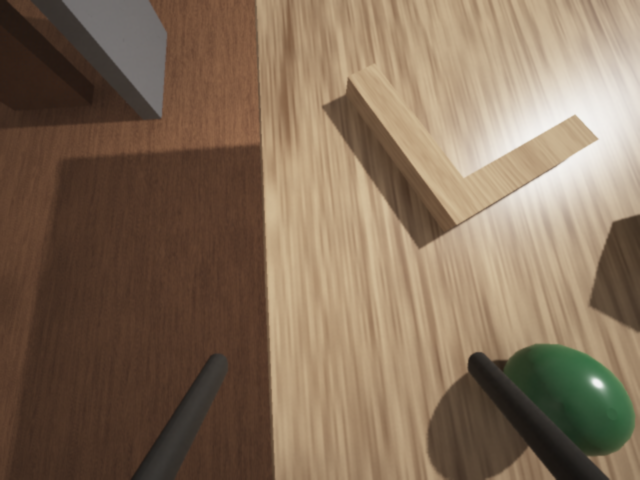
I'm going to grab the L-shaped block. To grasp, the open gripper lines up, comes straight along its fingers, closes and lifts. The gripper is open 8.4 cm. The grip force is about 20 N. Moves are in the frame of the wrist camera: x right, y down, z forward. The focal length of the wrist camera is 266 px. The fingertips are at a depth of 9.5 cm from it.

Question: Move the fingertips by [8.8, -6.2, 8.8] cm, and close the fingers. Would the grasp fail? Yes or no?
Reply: Yes
